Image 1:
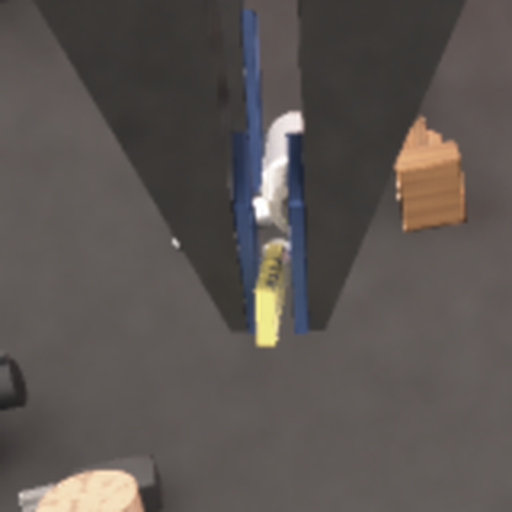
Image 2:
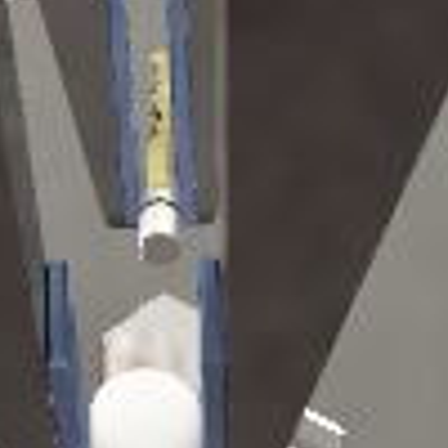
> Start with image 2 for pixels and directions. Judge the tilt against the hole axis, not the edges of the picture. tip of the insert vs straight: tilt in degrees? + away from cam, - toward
+6°

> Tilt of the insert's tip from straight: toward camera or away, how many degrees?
Away, 6°

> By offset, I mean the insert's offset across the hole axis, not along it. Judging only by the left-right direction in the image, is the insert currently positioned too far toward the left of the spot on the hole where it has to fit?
No
